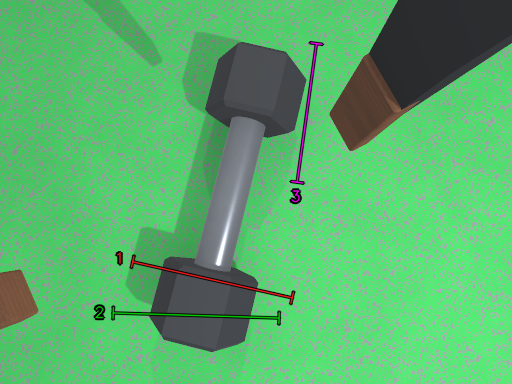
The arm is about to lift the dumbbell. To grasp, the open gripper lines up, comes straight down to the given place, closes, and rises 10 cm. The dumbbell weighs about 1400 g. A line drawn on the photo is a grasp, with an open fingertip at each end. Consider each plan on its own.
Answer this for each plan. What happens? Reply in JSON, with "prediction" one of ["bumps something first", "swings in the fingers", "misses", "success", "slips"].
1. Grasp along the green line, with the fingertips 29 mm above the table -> {"prediction": "slips"}
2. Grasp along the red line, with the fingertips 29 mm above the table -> {"prediction": "slips"}
